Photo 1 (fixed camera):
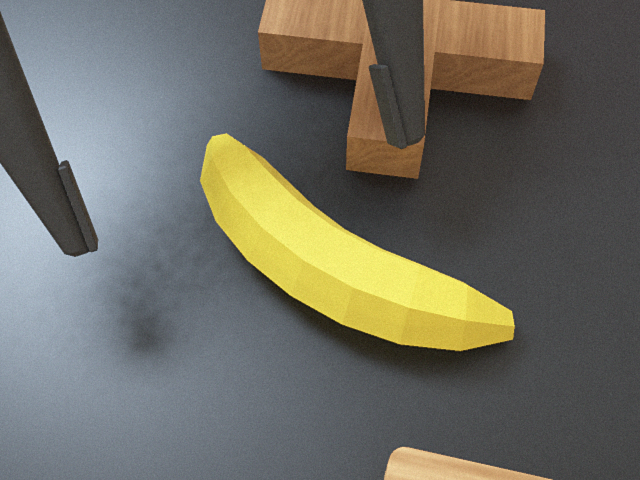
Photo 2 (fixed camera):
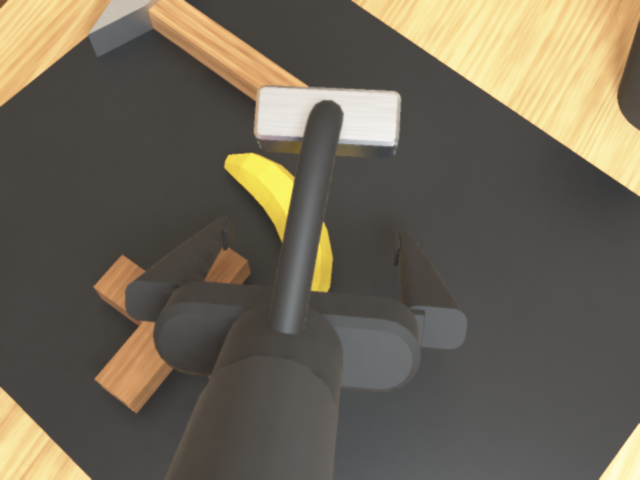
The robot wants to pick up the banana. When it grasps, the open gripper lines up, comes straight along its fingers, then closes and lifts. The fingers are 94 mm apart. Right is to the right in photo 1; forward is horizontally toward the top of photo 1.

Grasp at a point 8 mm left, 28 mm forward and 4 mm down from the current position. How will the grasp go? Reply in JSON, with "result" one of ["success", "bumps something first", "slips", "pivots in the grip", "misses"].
{"result": "misses"}
